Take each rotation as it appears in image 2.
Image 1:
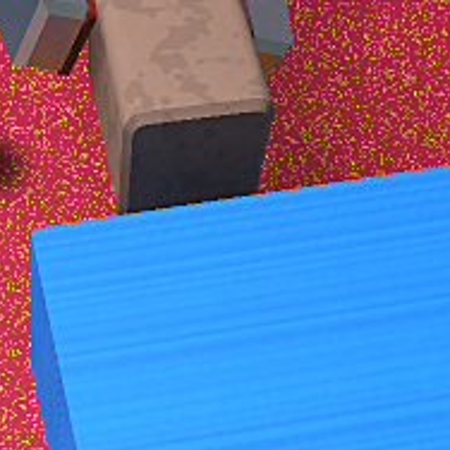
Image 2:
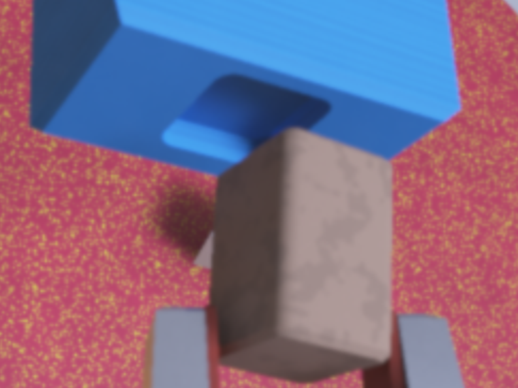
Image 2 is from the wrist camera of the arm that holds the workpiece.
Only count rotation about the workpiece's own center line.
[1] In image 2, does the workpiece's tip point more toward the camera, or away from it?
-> Away
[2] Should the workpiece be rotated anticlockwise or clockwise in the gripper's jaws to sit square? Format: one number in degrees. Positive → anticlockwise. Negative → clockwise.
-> 22
